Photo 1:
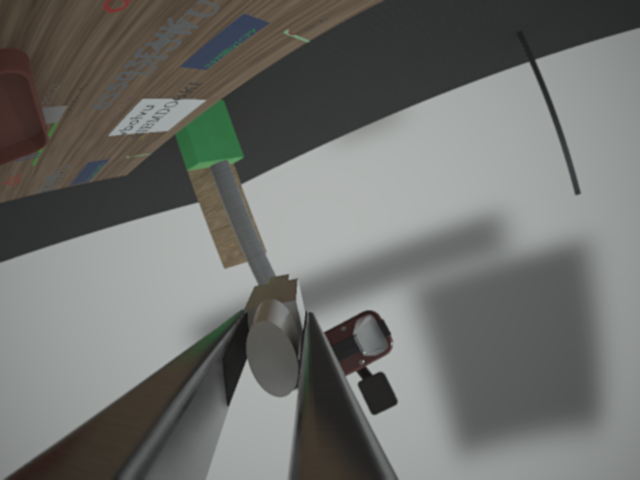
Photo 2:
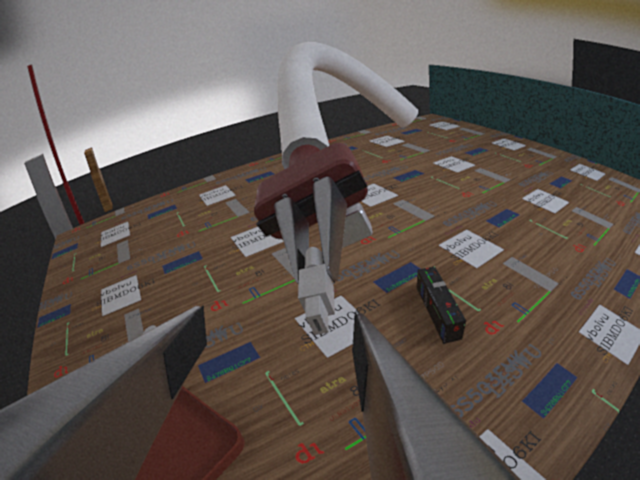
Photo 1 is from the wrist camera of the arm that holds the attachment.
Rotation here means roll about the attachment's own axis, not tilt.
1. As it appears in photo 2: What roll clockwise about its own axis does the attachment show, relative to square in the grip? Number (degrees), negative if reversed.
12
